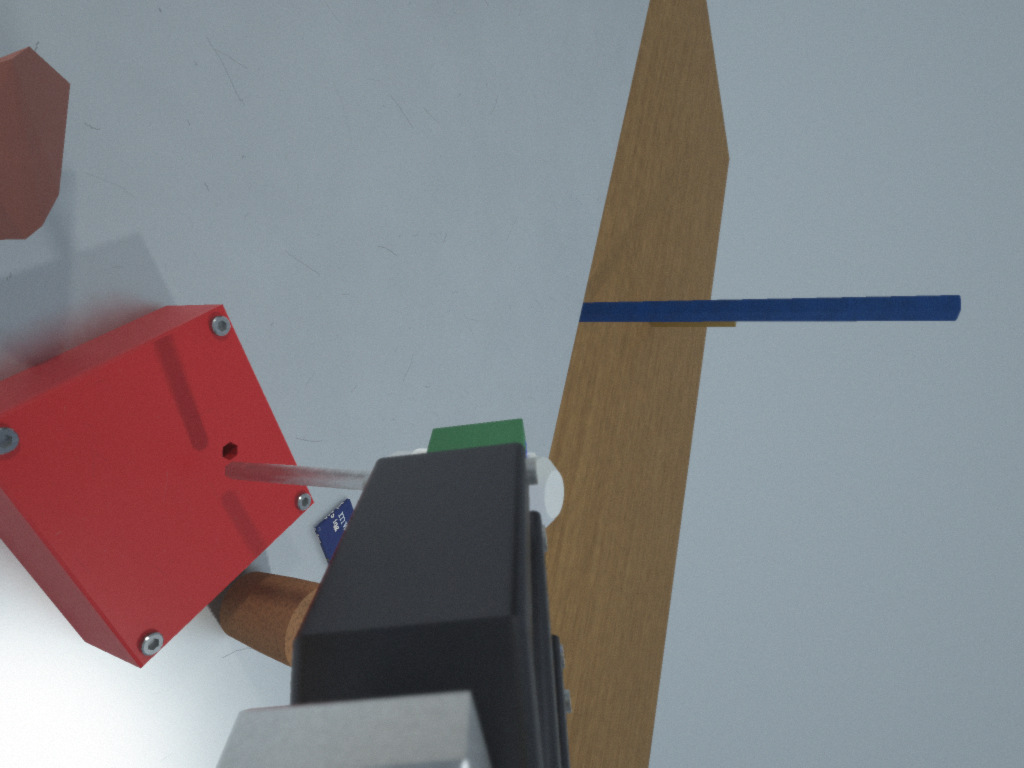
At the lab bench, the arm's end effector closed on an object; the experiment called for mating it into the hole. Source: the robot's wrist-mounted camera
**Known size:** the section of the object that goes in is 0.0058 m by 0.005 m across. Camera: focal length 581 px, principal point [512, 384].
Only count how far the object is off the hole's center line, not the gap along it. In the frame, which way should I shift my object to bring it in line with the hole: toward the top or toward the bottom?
top
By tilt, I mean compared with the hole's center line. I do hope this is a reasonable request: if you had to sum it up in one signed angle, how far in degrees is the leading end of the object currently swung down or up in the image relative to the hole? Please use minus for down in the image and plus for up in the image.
-3.8°
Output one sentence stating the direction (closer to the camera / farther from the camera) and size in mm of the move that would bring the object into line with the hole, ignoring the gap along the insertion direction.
Move it 6.0 mm farther from the camera.
